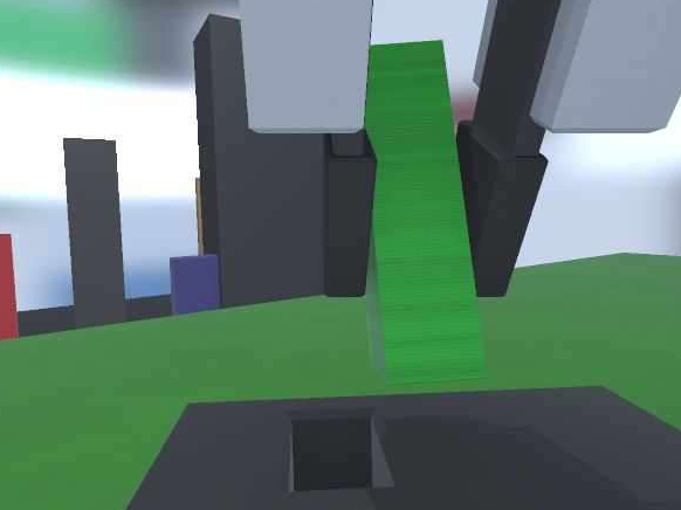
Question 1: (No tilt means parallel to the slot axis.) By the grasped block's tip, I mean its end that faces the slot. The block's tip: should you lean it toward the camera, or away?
away
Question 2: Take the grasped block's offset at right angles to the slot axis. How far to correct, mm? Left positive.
16 mm
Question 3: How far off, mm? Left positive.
-16 mm
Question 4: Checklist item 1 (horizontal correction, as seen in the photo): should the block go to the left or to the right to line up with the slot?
Left
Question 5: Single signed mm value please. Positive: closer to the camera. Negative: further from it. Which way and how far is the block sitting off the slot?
-4
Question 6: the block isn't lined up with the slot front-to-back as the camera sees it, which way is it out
back, away from the camera
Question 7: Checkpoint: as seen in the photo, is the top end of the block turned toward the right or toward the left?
left
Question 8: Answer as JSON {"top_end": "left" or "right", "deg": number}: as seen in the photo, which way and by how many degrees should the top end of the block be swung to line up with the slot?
{"top_end": "right", "deg": 4.2}
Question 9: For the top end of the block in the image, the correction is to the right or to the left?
right
